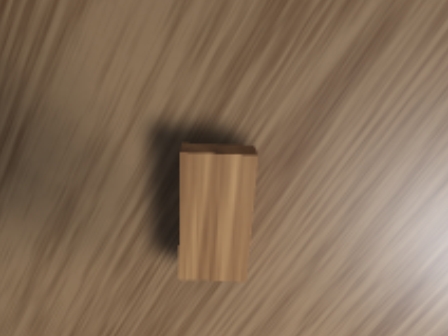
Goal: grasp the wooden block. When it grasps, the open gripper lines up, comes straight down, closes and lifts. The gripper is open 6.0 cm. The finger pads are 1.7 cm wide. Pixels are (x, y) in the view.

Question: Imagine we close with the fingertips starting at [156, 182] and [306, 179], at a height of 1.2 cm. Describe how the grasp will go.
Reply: It's held firmly, and lifts cleanly.
